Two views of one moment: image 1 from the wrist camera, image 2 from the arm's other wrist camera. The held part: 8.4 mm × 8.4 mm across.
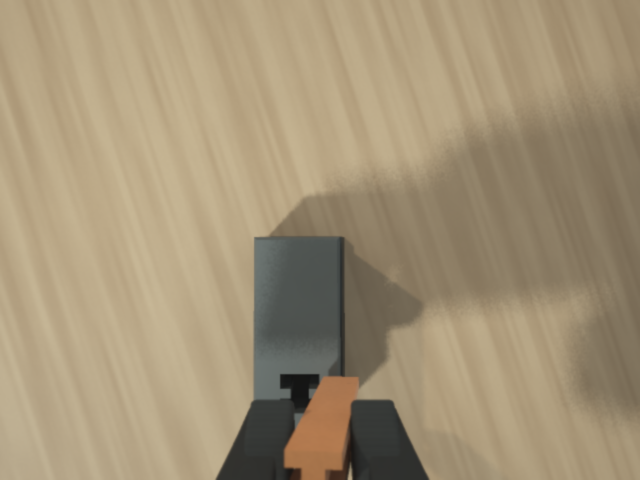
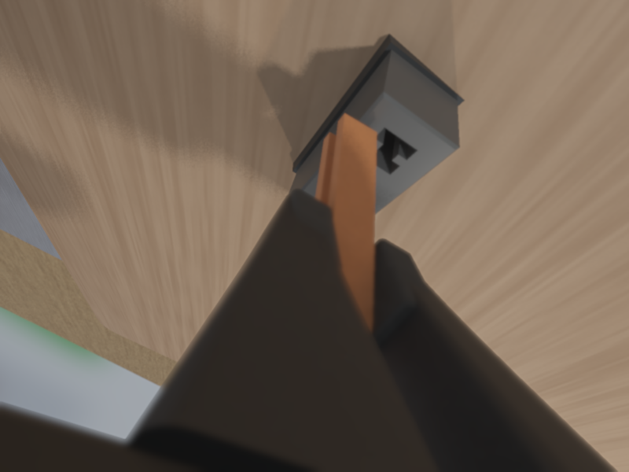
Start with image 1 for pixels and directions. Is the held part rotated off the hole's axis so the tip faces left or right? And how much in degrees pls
right, 7°

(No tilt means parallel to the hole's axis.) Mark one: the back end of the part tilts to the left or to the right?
left

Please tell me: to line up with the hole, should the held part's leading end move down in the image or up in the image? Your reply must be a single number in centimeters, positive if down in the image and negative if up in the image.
0.04
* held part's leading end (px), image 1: [341, 394]
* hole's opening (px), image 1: [299, 393]
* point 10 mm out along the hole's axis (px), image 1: [297, 405]
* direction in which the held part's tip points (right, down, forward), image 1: [0.13, 0.05, 0.99]
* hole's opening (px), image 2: [387, 152]
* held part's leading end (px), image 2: [349, 135]
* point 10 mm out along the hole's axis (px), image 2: [383, 181]
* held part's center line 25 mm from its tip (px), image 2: [341, 226]
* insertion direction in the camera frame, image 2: [0.22, -0.76, 0.61]
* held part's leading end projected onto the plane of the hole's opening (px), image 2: [351, 130]
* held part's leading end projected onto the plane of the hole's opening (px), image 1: [340, 392]

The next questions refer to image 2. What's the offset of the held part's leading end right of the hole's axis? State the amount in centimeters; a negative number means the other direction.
-0.91

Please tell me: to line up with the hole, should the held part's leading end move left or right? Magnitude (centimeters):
right, 0.91 cm
